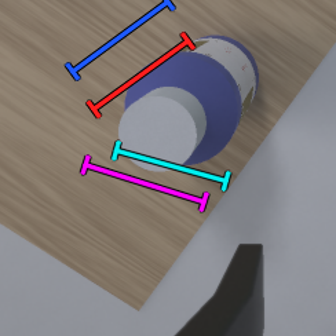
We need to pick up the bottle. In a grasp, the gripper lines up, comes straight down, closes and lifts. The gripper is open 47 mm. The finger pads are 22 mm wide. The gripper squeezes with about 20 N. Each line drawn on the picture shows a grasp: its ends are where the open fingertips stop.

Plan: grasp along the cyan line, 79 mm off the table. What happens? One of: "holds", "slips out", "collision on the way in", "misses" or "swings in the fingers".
slips out
